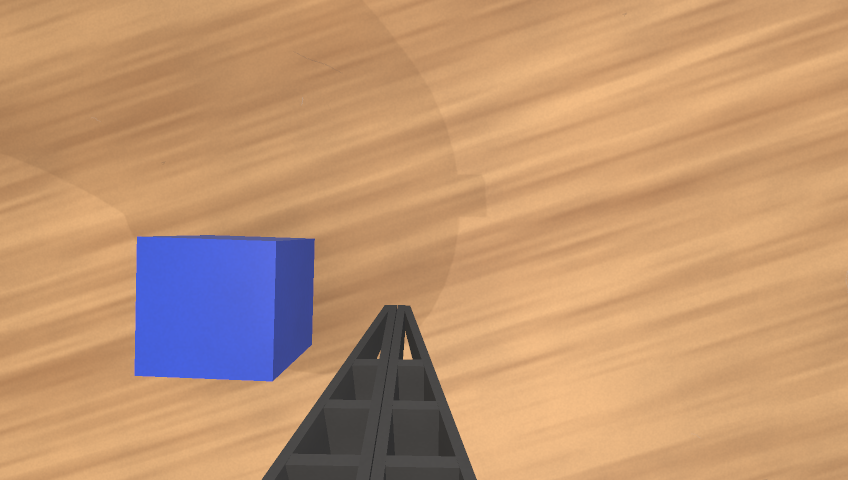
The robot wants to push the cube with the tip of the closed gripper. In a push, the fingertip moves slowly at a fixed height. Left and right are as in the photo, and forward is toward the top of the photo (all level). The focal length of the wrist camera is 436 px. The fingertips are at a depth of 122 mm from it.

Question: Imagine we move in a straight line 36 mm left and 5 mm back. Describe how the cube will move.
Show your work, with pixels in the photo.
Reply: The push goes from [397, 314] to [270, 331].
In the photo, it goes mostly left.
The center of mass is at [236, 298].
The push's line passes below the center of mass.
Pushing left, below the center of mass, turns it clockwise.
Answer: It slides, and turns clockwise by about 30° (seen from above).

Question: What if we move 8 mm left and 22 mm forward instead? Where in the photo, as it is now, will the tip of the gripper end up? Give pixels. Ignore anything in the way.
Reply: [367, 235]
